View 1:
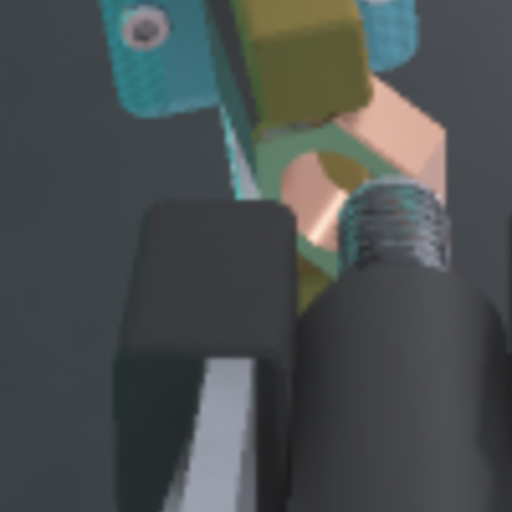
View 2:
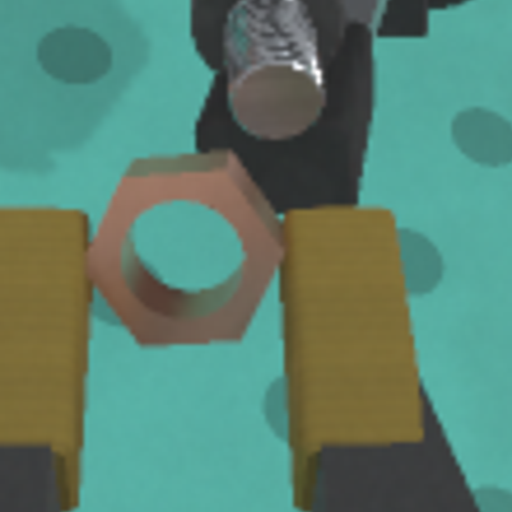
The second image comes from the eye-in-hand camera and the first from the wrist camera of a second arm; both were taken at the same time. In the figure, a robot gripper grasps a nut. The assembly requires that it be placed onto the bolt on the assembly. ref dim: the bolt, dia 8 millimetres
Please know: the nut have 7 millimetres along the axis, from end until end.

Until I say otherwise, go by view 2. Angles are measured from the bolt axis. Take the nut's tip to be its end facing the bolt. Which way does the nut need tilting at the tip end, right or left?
Left

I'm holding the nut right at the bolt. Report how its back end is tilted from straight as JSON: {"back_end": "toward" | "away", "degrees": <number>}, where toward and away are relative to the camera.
{"back_end": "toward", "degrees": 23}

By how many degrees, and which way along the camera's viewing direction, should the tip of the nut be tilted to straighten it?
23° toward the camera

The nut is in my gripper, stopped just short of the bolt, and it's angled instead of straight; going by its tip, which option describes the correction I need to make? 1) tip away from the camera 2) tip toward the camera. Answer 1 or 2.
2

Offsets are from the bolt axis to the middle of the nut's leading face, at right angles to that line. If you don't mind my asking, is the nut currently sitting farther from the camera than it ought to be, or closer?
farther

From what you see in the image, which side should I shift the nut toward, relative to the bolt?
The right

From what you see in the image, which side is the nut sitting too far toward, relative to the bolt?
The left

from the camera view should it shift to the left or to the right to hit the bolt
to the right
